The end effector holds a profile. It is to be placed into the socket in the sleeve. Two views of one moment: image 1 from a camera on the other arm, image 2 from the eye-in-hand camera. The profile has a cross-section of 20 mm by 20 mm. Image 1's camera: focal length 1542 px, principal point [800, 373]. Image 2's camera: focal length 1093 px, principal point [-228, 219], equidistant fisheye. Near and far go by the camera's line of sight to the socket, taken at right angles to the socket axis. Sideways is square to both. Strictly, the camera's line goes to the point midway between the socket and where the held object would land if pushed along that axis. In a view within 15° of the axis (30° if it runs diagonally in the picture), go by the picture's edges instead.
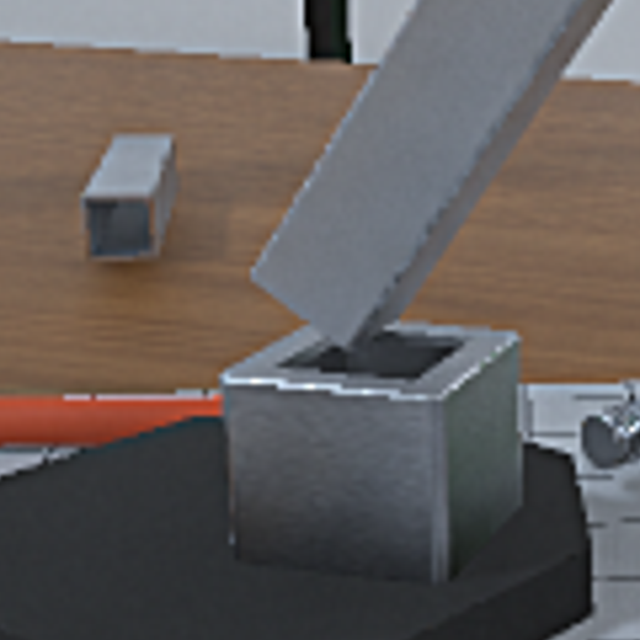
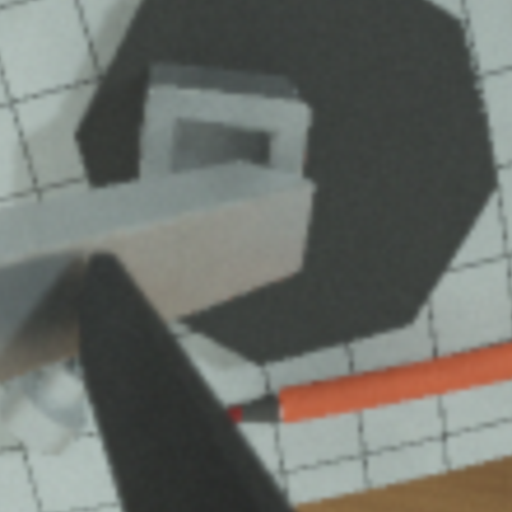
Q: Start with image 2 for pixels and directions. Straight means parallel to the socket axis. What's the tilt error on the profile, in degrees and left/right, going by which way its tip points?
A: 31° right

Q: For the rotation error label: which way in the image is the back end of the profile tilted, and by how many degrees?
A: Left, 31°

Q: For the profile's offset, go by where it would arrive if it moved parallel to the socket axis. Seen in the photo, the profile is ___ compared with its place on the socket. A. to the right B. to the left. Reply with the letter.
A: A

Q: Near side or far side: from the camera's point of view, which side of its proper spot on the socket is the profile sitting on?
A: Far side

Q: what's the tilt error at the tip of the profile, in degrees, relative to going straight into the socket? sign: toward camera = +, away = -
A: -17°
